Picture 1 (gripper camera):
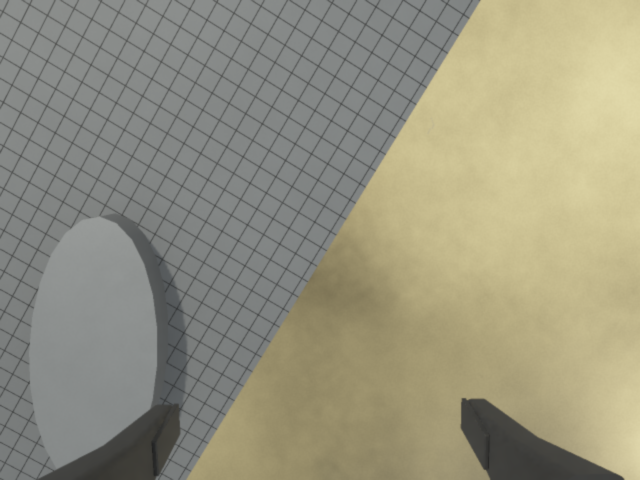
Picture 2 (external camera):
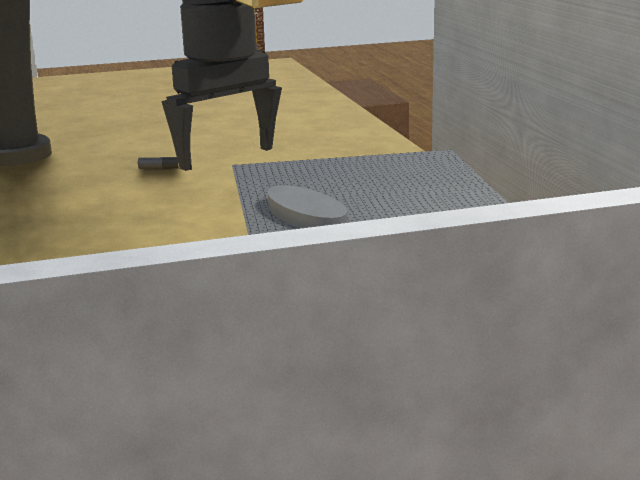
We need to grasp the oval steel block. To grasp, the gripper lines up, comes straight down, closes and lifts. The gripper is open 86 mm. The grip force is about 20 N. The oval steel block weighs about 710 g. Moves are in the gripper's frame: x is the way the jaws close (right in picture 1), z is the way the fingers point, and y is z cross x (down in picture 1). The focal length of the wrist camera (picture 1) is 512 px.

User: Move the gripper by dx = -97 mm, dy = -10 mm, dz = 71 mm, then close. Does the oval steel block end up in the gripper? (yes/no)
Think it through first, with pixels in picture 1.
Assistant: Open fingertips: (1, 323) and (197, 320)
Their height above the table: 13 mm
Way in: clear.
The fingers overlap it by 4 mm from their tips.
Width at the pads: 54 mm
Once gripped, the pads press on it about 5° from head-on.
Weight: about 710 g
Center of mass: (101, 351), 15 mm horizontally from the middle of where it's gripped
The pads can hold that.
Answer: yes

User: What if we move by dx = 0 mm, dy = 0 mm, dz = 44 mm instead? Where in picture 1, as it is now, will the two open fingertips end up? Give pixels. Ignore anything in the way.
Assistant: (210, 363) and (430, 359)

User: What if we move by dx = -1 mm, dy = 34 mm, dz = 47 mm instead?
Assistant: (213, 441) and (424, 437)

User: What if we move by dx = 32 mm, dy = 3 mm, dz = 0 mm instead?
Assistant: (284, 425) and (563, 420)

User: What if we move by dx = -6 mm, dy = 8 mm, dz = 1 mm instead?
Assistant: (163, 441) and (439, 435)
